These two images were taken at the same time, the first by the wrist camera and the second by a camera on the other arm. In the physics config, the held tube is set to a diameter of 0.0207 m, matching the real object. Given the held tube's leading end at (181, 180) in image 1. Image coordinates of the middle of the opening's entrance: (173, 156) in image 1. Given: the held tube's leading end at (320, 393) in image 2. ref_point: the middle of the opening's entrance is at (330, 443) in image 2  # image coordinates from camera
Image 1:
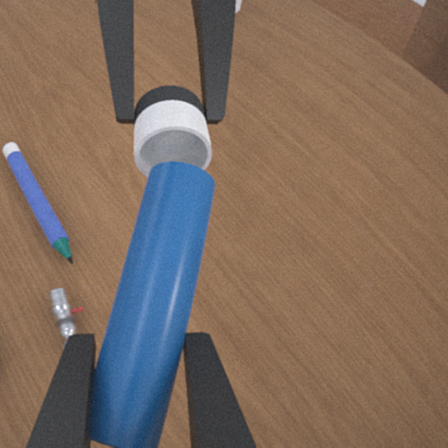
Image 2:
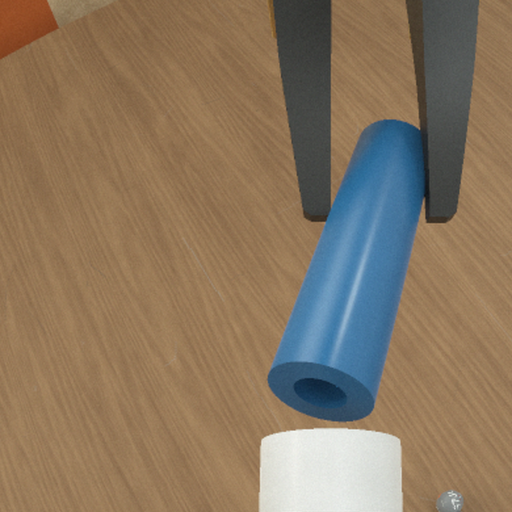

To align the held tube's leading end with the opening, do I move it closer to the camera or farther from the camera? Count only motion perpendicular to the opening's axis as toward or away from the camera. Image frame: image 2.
closer
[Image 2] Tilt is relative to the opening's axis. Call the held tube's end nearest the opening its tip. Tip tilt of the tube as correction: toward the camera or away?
As correction, the tip should be tilted 13.6° away from the camera.
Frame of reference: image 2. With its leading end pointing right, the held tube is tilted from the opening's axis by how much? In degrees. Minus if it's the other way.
-14.6
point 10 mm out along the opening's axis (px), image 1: (175, 179)
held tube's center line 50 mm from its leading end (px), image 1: (143, 344)
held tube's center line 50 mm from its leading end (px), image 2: (375, 214)
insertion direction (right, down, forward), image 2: [0.00, 0.92, -0.39]
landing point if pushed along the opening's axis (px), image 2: (319, 444)
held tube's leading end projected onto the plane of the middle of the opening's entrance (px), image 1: (179, 158)
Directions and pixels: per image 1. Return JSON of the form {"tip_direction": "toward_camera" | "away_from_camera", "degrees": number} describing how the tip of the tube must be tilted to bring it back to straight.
{"tip_direction": "away_from_camera", "degrees": 11.3}
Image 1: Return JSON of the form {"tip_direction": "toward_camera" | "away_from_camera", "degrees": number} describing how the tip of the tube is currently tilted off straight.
{"tip_direction": "toward_camera", "degrees": 11.3}
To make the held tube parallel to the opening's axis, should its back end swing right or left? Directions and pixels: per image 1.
right
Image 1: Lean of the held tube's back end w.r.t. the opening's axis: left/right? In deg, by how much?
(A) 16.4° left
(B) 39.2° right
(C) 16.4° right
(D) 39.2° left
A
